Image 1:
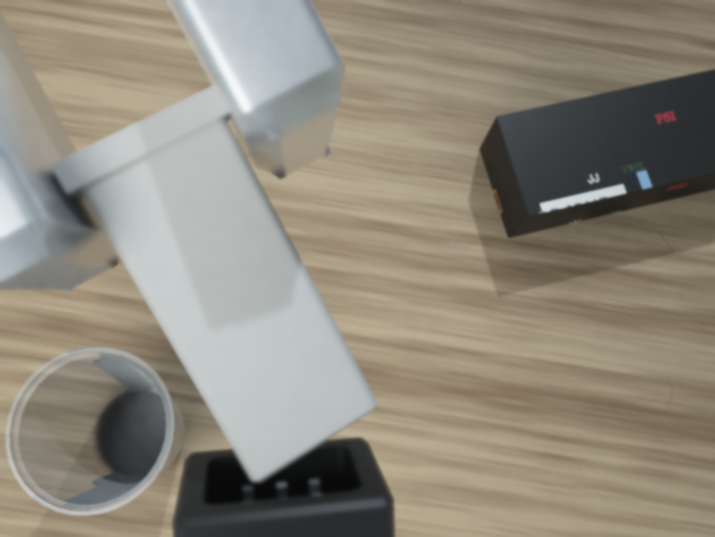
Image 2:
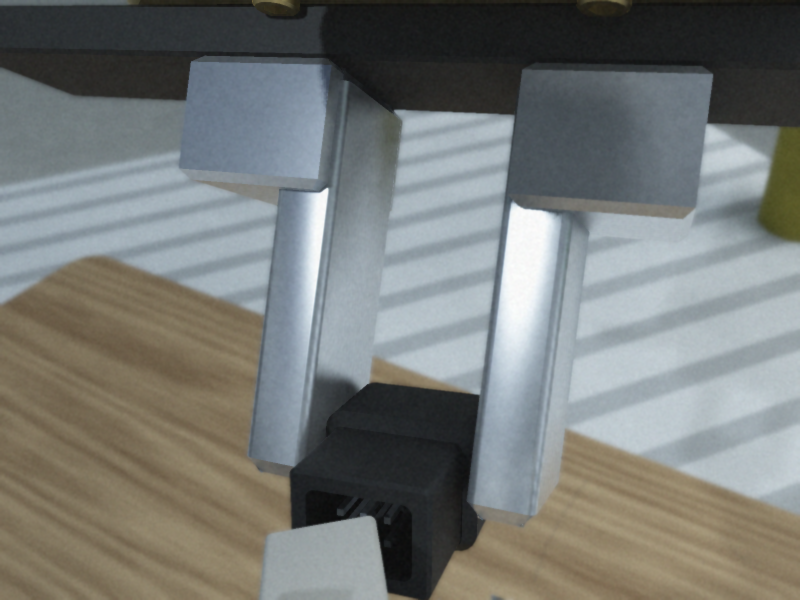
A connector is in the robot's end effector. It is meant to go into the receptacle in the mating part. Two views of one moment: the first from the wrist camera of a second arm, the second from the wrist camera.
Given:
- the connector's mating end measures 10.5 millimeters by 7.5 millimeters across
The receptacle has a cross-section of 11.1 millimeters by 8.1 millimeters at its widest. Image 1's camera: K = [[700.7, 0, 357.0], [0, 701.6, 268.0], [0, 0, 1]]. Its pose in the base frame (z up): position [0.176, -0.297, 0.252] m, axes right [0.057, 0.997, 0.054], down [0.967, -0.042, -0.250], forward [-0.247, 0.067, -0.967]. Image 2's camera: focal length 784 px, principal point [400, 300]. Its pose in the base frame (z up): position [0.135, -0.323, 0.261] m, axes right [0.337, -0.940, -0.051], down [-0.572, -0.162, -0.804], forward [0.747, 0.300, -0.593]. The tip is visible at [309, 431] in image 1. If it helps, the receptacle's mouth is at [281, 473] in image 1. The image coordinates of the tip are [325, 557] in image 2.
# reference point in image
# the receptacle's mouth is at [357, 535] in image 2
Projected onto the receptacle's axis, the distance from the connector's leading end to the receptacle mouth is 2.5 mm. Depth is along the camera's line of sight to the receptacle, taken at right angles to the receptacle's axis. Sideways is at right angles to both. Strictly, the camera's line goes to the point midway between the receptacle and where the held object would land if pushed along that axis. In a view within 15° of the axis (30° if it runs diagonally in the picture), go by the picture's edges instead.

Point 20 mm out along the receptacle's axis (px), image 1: [267, 201]
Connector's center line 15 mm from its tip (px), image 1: [211, 258]
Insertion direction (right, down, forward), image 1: [0.03, 0.99, 0.15]
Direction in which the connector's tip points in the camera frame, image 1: [0.46, 0.87, 0.18]
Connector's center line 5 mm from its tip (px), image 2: [326, 589]
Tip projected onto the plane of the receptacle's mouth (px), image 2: [336, 544]
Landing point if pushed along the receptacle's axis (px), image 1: [310, 462]
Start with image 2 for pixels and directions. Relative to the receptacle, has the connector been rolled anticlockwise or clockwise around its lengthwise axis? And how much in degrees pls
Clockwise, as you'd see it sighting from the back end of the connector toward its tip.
Anticlockwise, 7.8°
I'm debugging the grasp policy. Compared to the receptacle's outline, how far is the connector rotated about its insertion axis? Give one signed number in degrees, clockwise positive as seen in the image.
-7.8°
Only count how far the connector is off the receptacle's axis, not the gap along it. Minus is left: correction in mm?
1 mm
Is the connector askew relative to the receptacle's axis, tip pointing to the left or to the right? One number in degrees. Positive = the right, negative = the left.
-21.5
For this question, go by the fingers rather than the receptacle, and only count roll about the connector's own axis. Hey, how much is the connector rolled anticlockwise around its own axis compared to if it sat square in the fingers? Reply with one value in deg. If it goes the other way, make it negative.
7.8
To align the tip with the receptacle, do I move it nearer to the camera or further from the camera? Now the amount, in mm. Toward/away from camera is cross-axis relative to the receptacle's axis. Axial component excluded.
Nearer, 2 mm
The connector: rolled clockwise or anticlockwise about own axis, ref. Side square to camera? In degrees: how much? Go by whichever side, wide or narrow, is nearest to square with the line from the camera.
Anticlockwise, 7.7°
